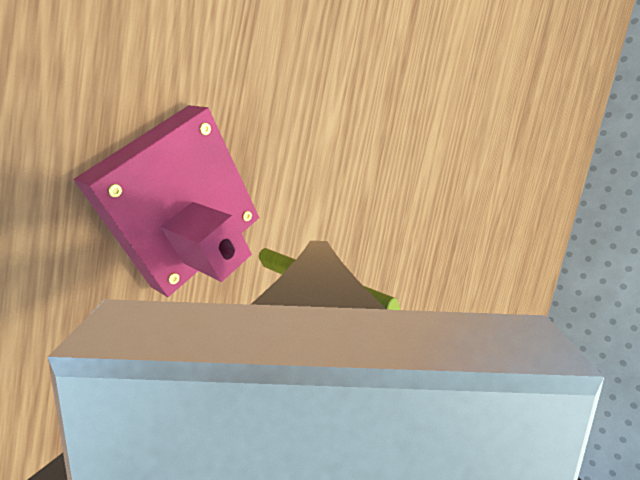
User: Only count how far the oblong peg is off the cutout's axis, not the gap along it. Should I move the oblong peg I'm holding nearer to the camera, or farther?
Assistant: I should move it nearer.

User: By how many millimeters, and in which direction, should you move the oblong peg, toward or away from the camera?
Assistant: 4.2 mm toward the camera

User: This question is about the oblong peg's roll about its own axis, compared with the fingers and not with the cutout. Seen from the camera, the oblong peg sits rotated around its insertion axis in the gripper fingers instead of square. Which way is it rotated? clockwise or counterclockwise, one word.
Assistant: counterclockwise

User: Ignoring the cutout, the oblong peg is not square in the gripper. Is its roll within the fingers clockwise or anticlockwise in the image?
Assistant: Anticlockwise

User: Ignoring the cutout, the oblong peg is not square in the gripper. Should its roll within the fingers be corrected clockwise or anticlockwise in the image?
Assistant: Clockwise

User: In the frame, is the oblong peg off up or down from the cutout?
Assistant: up
